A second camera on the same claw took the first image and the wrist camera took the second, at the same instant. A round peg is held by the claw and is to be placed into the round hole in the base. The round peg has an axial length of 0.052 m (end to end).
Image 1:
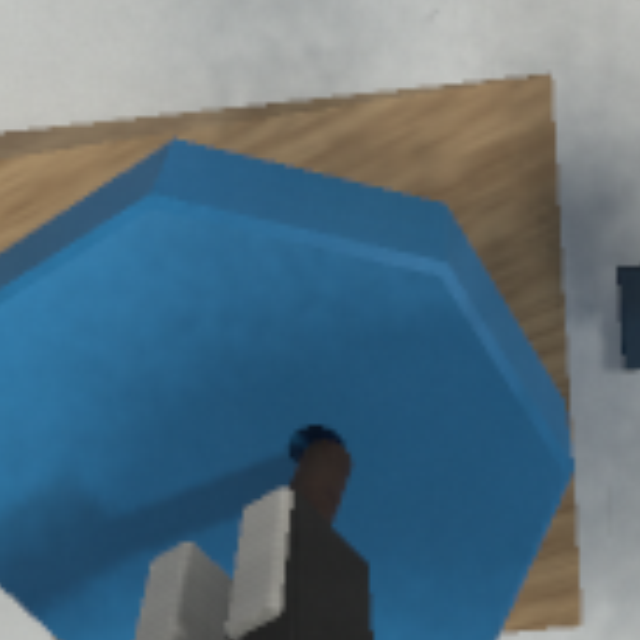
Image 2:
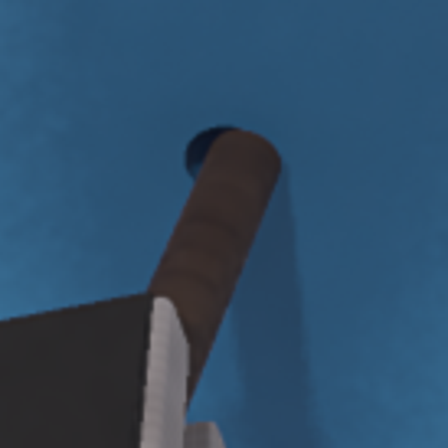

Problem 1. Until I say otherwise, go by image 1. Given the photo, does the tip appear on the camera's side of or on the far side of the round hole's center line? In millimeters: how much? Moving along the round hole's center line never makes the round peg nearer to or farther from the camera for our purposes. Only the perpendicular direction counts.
Far side, 1.8 mm
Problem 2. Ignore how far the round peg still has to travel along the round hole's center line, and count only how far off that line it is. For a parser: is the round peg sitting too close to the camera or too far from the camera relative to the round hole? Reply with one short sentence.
It is too far from the camera.
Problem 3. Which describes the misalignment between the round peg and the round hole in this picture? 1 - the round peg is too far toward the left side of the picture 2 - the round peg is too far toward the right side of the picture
2
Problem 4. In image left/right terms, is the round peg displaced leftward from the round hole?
No
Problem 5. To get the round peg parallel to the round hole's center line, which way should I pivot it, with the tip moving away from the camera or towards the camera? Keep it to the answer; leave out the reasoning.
Towards
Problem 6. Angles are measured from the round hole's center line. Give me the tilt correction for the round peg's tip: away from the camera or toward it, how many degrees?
Toward the camera, 11°
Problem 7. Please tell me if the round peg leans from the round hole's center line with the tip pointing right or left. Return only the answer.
Right
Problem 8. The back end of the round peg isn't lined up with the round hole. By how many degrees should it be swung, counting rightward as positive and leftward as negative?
+7°
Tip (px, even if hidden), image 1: [327, 462]
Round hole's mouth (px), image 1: [316, 448]
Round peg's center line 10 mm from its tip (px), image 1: [316, 489]
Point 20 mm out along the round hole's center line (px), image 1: [306, 527]
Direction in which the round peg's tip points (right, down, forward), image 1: [0.16, -0.49, 0.86]
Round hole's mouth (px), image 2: [224, 160]
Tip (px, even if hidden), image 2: [246, 158]
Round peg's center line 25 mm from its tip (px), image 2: [186, 300]
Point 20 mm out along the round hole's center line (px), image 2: [218, 271]
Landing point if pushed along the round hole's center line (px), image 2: [246, 153]
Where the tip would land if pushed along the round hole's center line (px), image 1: [327, 458]
